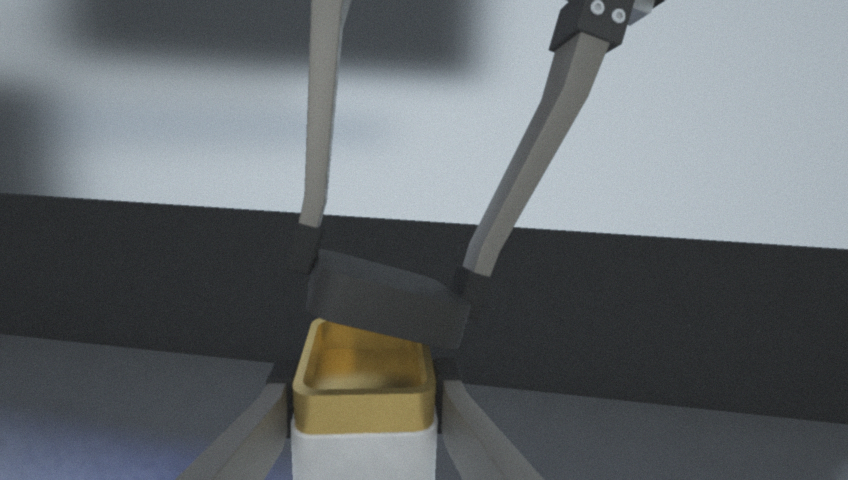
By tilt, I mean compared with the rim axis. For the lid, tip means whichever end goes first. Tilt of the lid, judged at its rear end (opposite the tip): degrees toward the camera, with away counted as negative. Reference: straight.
-13.0°

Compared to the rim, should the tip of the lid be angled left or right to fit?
Right.

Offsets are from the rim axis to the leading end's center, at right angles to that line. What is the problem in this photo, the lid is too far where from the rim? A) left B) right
B

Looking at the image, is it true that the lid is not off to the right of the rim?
No

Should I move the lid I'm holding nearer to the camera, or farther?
I should move it nearer.

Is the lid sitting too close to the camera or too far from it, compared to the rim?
Too far

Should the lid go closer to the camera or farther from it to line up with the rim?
Closer
